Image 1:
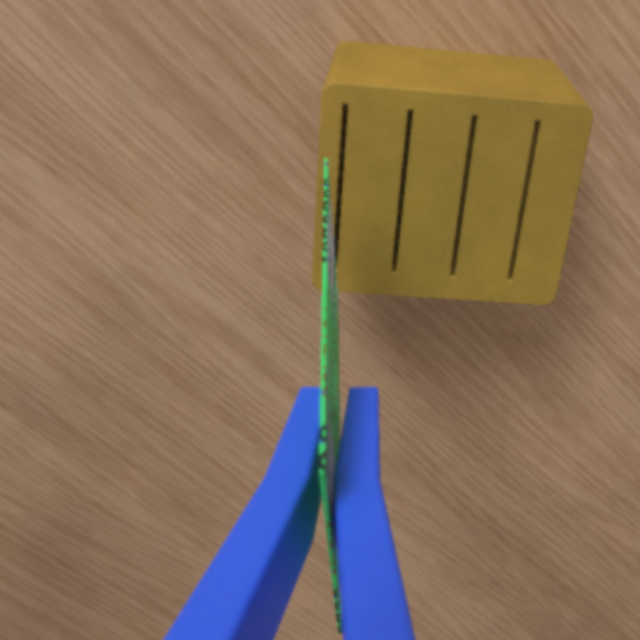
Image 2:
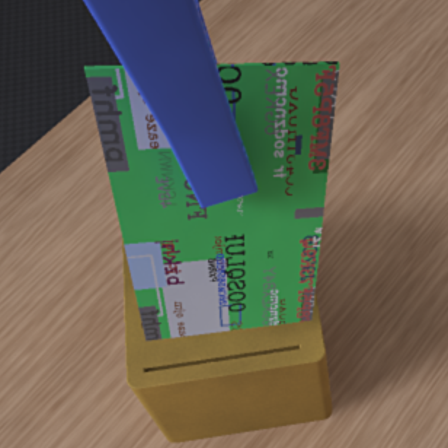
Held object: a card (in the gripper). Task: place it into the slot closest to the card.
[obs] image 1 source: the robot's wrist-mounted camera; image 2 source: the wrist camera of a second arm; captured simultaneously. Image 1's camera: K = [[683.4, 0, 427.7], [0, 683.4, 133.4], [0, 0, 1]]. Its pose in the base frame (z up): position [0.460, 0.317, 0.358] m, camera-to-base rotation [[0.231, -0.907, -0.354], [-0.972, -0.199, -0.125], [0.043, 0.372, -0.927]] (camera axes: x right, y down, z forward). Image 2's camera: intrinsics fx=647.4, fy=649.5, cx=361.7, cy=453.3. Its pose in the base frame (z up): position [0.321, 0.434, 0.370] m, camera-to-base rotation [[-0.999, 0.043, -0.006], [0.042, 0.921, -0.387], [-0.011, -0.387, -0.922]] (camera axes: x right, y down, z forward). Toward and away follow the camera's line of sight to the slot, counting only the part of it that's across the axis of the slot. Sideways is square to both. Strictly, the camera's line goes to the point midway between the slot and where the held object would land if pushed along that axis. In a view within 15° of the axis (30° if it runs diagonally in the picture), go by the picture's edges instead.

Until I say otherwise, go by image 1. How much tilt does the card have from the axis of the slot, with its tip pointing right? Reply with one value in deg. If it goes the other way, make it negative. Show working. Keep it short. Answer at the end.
Tip at [332, 237]
50 mm back along its center line: [332, 388]
If it were straight, that would be at [311, 358]
The difference has a component of 25.8 px right
At about 4.69 px/mm, that's 25.8 / 4.69 = 5.5 mm
Its tail end leans asin(5.5 / 50) = 6° that way, so its tip points left
So: -6
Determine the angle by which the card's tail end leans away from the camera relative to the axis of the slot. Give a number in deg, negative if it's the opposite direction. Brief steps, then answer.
Tip at [332, 237]
50 mm back along its center line: [332, 388]
If it were straight, that would be at [311, 358]
The difference has a component of 30.0 px farther from the camera
At about 3.73 px/mm, that's 30.0 / 3.73 = 8.0 mm
Its tail end leans asin(8.0 / 50) = 9° that way, so its tip points closer to the camera
So: 9
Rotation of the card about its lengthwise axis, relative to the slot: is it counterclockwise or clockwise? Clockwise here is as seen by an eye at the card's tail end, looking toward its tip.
counterclockwise
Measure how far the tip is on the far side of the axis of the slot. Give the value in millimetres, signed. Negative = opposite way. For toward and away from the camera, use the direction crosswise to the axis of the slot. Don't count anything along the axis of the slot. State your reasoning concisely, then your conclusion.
Image 1: tip at [332, 237], slot at [339, 190]
Image 2: tip at [231, 329], slot at [222, 357]
Let g be the gap along the axis, d the offset away from image 1's camera, and s the offset to the right in image 1
s ≈ 0.1 mm
In image 1 it looks 13.1 mm out along the axis: 0.45 g + 0.89 d = 13.1
In image 2 it looks 7.5 mm out along the axis: 0.55 g - 0.27 d + 0.79 s = 7.5
Solving: g = 16.6 mm, d = 6.3 mm
So: 6.3
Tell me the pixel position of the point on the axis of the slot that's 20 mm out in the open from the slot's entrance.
[334, 223]
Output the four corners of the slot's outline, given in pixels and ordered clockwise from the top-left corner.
[342, 107], [348, 107], [337, 266], [332, 266]
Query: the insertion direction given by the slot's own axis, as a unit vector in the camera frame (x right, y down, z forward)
[-0.04, -0.37, 0.93]
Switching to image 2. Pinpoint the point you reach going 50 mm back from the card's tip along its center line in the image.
[225, 203]
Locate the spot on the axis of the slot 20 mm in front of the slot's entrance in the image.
[209, 325]
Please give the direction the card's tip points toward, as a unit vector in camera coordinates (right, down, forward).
[-0.14, 0.49, 0.86]
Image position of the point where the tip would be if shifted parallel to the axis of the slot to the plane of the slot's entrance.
[240, 356]
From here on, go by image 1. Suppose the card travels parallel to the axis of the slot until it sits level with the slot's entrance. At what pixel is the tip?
[336, 209]
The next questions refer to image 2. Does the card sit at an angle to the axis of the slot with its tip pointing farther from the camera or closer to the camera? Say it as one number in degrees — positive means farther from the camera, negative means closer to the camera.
-3
